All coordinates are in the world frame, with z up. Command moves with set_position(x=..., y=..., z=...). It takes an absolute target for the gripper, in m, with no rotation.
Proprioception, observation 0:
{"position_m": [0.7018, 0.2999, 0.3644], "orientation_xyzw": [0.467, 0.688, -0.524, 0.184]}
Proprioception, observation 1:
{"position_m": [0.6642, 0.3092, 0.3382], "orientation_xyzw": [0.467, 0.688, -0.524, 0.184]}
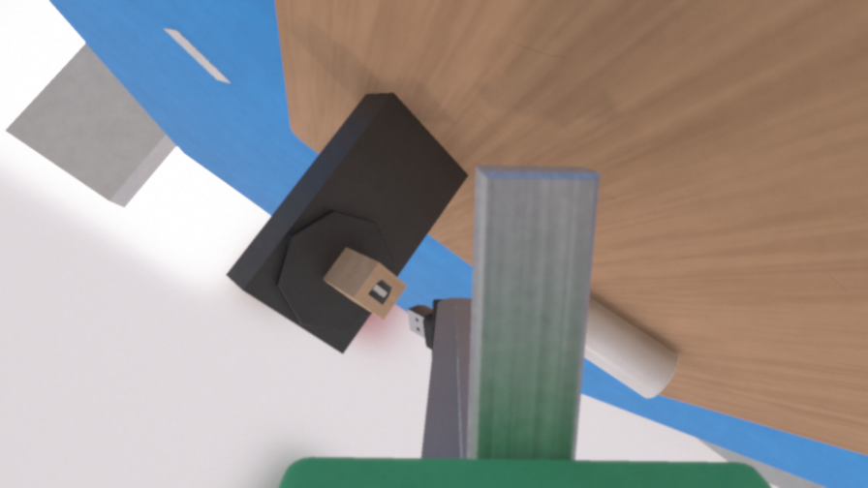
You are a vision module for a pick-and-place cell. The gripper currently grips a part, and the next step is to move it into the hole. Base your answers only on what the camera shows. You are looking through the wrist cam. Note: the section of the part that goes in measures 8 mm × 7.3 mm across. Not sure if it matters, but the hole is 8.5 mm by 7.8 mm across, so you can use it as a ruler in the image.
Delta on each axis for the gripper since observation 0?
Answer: [-0.0376, 0.0093, -0.0262]
